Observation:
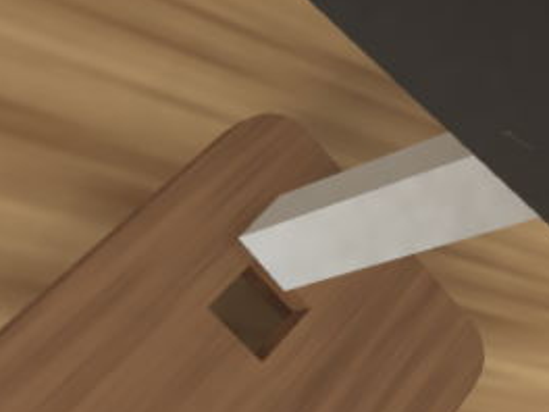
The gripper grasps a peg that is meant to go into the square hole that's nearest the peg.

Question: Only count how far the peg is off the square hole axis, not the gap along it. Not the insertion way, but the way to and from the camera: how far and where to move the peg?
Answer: 1.8 mm closer to the camera
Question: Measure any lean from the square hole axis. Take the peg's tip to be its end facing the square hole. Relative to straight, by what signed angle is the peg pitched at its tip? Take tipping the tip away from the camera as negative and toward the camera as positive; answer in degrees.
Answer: +10°
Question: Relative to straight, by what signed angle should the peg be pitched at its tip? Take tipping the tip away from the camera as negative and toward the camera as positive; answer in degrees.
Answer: -10°
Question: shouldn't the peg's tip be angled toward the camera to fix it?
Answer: no
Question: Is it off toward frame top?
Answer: Yes
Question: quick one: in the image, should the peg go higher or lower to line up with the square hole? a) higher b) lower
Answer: b
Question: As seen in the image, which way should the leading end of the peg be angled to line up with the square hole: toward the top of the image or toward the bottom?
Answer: top
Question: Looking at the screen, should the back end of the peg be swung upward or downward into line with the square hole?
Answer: downward
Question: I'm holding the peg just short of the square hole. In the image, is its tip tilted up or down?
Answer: Down
